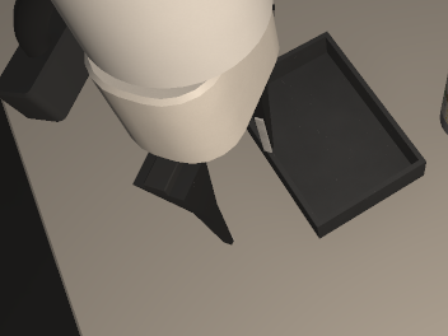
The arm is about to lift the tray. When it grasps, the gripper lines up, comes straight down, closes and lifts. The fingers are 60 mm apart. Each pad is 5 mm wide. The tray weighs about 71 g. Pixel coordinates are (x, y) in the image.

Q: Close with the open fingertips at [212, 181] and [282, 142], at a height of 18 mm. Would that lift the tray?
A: Yes
